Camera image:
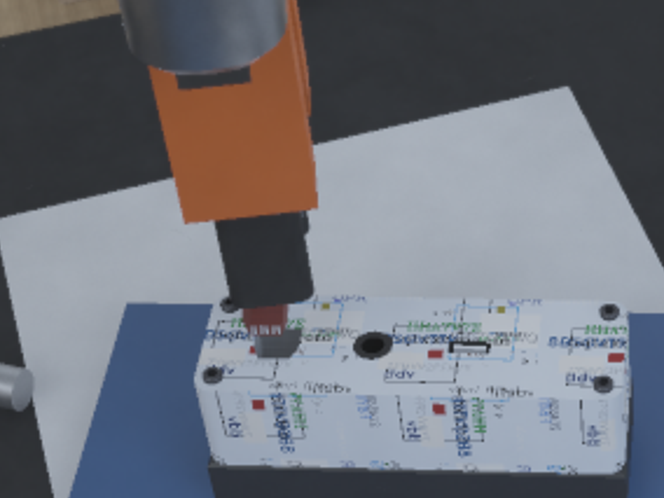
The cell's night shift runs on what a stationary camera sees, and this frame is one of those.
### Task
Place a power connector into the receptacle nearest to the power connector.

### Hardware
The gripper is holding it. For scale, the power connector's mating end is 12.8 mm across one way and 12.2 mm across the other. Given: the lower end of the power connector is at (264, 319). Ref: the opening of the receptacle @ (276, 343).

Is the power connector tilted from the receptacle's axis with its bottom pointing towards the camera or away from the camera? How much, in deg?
away, 6.2°

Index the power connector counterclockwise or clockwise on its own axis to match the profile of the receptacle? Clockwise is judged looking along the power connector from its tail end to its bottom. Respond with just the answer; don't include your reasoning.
clockwise

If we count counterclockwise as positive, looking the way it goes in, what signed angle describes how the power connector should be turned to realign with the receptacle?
-11.4°

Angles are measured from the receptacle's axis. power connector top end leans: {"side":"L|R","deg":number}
{"side":"R","deg":9.9}
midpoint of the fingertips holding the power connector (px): (271, 265)
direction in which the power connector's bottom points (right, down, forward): [-0.16, 0.62, 0.77]
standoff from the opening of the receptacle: 11 mm
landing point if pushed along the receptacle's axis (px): (270, 347)
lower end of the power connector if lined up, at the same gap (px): (271, 315)
